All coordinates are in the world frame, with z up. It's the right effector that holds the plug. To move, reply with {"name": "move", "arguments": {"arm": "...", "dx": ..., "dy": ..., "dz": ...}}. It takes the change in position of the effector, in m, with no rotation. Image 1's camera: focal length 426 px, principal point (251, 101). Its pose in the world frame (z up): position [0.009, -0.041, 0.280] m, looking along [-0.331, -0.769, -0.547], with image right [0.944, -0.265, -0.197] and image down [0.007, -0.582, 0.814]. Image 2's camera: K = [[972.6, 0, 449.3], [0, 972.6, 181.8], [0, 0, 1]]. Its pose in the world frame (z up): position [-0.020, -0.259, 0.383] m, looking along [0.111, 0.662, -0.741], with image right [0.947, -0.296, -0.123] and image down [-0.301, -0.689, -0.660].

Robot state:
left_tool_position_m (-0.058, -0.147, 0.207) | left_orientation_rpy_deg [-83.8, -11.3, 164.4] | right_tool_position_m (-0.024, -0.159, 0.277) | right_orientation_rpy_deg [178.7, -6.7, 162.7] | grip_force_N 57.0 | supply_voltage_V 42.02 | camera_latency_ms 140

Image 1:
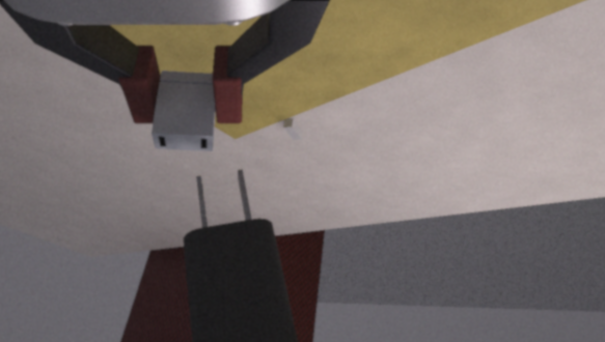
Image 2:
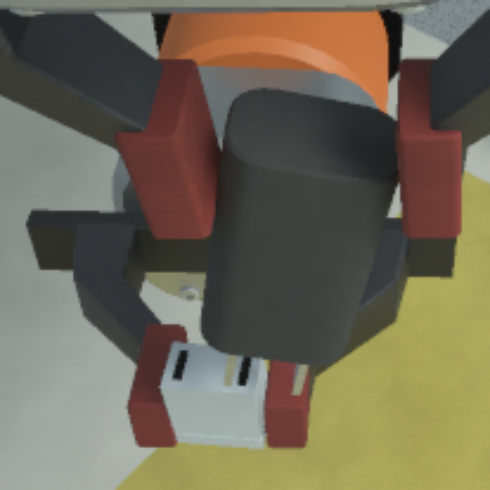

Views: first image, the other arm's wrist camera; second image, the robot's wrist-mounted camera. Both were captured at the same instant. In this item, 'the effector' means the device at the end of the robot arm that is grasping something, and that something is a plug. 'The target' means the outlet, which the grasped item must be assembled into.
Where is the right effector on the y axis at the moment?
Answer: -0.159
